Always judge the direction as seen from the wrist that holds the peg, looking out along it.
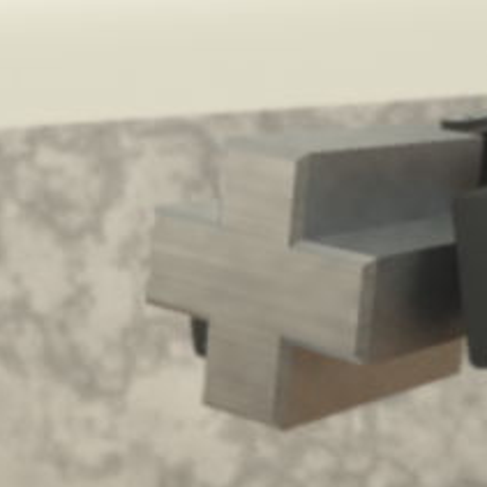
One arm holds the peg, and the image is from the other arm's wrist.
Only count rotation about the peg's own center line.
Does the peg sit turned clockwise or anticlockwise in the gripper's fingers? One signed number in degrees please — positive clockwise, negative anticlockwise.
-12
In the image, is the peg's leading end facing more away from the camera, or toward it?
Toward
